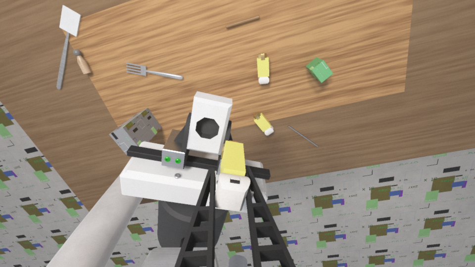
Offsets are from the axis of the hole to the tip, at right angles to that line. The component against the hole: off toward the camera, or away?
away

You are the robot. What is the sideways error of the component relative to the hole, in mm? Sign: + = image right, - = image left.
+19 mm

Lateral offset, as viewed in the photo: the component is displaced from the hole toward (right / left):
Right
